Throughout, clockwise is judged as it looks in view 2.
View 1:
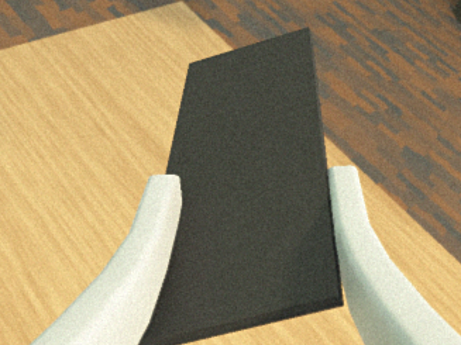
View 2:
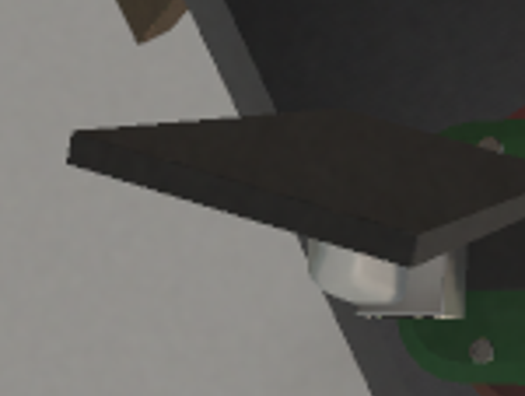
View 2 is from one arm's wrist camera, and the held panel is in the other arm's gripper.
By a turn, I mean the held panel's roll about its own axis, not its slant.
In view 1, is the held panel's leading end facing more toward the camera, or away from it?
away
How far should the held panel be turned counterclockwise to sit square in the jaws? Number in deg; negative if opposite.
+17
